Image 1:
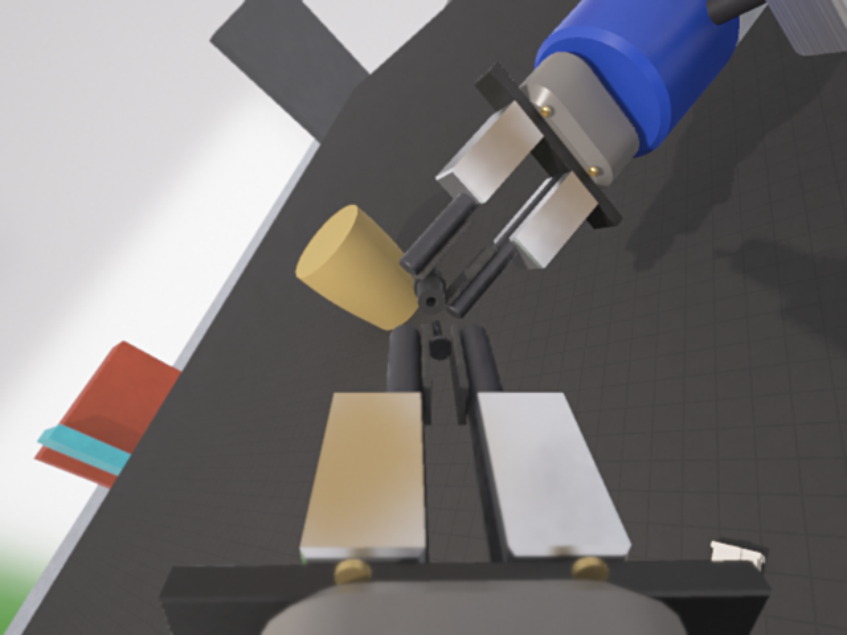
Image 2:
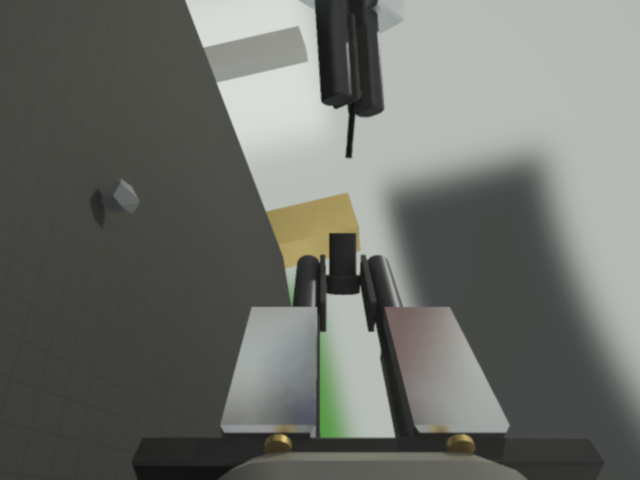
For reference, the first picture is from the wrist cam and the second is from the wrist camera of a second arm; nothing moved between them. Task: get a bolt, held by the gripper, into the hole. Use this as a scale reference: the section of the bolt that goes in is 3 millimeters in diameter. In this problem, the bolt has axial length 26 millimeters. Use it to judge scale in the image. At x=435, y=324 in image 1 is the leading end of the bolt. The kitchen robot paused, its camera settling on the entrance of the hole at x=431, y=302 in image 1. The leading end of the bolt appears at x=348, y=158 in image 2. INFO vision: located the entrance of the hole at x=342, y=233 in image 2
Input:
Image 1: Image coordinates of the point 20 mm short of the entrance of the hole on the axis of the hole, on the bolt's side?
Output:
x=433, y=321
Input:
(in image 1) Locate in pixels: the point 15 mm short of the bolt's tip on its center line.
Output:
x=438, y=338
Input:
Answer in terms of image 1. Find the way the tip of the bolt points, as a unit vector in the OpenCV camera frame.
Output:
[-0.03, -0.28, 0.96]
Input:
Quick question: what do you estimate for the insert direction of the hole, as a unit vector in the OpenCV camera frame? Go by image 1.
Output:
[-0.02, -0.38, 0.92]
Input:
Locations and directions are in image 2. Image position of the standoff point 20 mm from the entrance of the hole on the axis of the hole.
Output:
x=342, y=183
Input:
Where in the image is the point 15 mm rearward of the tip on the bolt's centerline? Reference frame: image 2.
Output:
x=351, y=119
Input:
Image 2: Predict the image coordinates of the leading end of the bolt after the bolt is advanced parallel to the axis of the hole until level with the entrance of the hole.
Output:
x=348, y=233
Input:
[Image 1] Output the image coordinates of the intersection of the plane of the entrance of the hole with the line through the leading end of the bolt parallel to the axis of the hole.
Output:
x=432, y=294
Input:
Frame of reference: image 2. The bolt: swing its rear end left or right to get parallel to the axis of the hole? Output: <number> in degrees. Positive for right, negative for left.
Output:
-4.6
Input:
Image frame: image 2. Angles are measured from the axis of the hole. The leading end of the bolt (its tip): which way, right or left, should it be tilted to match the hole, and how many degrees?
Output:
Right, 4.6°
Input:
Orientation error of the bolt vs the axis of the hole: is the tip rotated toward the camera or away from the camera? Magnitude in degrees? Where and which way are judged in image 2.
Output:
away, 3.9°
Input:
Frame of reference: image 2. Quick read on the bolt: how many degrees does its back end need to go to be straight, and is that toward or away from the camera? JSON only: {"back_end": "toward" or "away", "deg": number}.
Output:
{"back_end": "away", "deg": 3.9}
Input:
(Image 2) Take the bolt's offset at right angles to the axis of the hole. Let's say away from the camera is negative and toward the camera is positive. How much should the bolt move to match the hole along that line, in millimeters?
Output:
-2.3 mm
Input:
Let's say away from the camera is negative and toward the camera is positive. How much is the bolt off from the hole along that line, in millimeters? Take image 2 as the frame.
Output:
+2.3 mm
